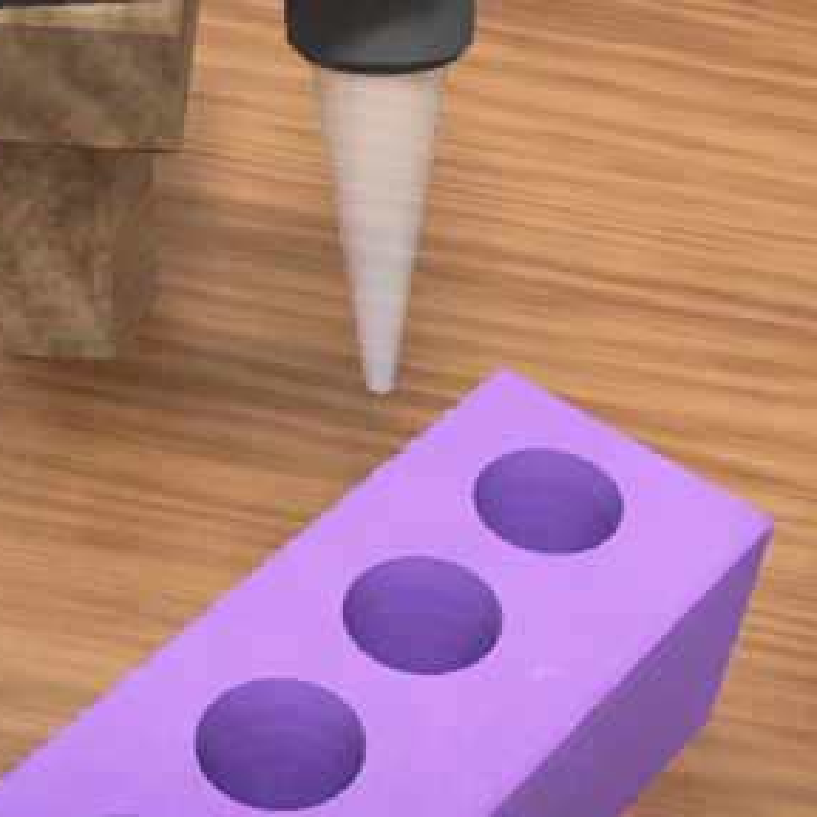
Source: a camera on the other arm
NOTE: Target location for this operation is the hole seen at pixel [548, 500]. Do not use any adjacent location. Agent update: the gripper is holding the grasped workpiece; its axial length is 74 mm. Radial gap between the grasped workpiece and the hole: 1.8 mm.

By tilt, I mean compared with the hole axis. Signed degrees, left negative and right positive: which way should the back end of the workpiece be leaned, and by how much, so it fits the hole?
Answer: +5.3°

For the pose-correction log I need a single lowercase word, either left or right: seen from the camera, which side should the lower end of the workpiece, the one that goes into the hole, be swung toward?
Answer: left

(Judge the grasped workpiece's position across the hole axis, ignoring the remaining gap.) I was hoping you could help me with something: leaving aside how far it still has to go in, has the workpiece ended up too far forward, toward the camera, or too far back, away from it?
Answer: forward

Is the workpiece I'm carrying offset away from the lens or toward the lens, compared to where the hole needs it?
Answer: It's offset toward the lens.

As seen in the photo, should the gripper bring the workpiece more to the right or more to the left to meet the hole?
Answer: It should bring it more to the right.

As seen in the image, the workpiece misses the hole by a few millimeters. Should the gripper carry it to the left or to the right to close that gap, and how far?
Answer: To the right, 15.9 mm

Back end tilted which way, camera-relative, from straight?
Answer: Away from the camera.

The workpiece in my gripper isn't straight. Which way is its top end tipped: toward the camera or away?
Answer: Away from the camera.
